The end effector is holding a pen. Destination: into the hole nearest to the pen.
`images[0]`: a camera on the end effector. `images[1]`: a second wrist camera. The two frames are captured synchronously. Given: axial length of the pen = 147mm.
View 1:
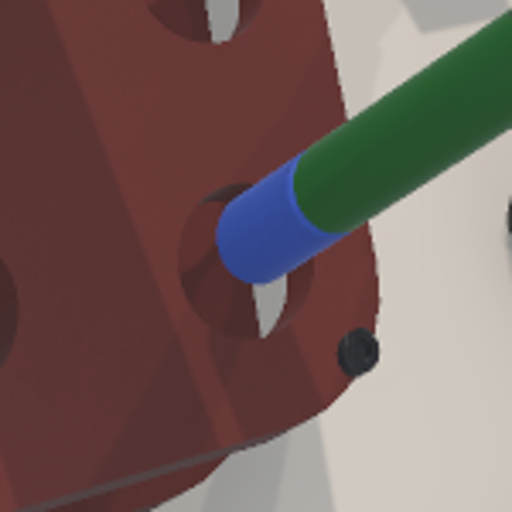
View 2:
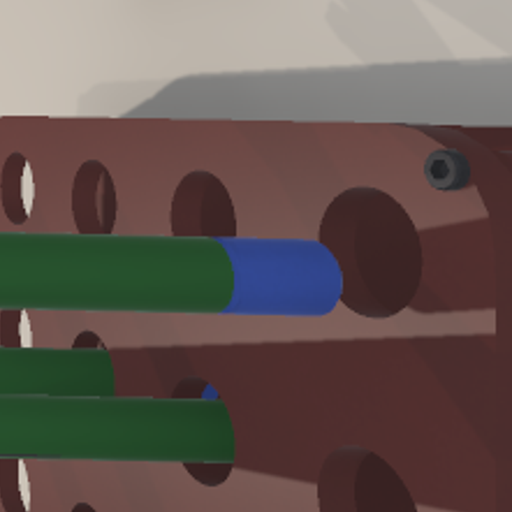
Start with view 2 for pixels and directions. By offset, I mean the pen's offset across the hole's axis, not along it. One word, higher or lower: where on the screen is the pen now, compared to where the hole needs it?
lower

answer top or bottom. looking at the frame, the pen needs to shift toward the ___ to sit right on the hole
top
